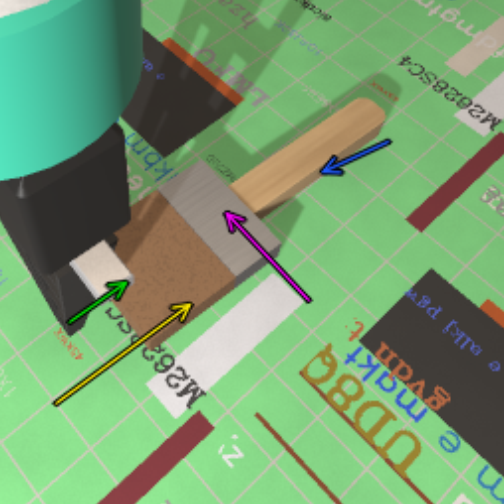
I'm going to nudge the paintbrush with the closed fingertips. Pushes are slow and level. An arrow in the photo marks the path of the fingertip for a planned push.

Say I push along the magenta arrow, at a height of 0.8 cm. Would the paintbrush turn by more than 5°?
No.
